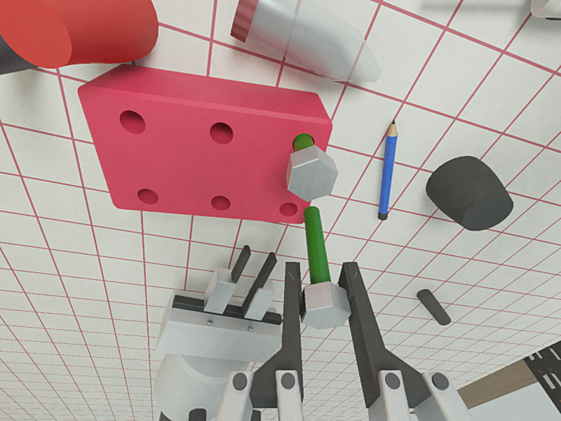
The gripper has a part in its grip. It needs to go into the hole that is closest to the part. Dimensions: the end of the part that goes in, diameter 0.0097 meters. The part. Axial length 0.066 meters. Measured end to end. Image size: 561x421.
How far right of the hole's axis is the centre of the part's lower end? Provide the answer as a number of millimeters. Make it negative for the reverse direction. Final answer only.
13.4

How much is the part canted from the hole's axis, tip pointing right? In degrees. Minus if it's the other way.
3

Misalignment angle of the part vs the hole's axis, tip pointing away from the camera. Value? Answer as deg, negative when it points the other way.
-1
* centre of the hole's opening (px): (288, 209)
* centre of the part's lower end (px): (311, 212)
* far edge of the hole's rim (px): (289, 216)
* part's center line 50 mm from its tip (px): (321, 285)
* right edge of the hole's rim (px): (297, 208)
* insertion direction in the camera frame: [-0.04, -0.65, 0.76]
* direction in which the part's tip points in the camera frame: [0.00, -0.67, 0.75]
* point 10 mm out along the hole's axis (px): (289, 220)
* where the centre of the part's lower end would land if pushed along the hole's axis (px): (310, 208)
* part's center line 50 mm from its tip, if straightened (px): (326, 283)
